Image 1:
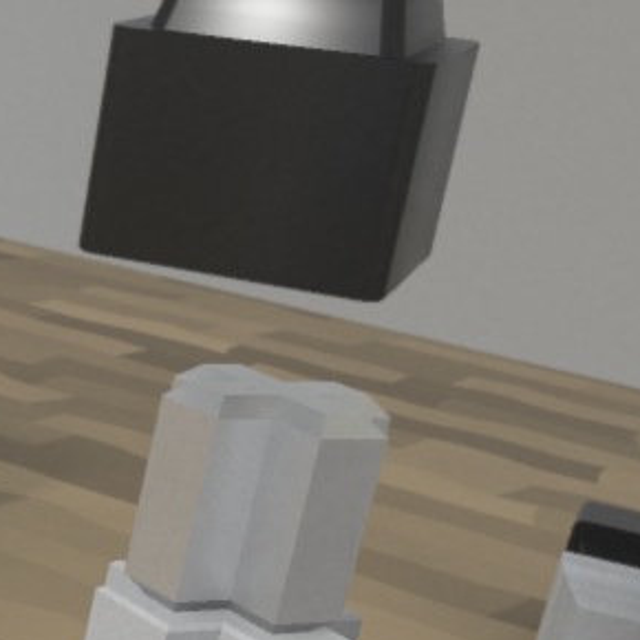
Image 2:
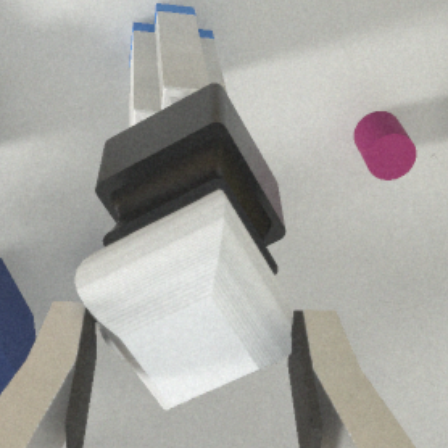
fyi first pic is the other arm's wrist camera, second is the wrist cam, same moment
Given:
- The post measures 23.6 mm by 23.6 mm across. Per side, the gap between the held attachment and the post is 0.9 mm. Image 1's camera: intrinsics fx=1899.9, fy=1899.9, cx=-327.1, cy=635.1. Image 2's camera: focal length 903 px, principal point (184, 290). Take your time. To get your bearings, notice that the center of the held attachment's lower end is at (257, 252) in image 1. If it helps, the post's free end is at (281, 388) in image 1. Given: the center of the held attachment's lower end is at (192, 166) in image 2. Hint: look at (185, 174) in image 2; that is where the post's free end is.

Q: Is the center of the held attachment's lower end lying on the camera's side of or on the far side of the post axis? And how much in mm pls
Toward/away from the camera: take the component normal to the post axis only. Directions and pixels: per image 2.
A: camera's side, 7.9 mm

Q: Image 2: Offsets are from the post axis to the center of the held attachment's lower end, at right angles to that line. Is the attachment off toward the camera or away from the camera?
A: toward the camera

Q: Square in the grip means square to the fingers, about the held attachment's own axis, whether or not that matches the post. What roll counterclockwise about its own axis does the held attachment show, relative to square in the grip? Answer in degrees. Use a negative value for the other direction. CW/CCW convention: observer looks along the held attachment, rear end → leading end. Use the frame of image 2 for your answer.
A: +32

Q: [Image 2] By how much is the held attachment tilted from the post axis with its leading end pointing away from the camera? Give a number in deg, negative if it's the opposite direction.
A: 0

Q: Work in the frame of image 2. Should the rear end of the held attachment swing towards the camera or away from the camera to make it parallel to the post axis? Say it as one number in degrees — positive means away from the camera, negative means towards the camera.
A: 0

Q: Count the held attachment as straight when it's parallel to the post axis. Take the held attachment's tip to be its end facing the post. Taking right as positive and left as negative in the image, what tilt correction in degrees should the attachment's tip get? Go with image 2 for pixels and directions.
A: -3°
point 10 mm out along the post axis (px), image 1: (304, 295)
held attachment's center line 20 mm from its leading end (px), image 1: (295, 60)
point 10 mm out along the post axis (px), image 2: (187, 191)
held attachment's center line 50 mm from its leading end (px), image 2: (191, 279)
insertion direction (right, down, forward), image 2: [-0.05, -0.54, 0.84]
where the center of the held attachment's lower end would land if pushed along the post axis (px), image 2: (189, 144)
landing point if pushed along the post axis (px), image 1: (231, 368)

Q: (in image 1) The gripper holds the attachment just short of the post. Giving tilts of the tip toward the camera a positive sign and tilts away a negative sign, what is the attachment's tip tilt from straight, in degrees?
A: -3°

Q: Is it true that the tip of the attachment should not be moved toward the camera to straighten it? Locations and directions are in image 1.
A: No
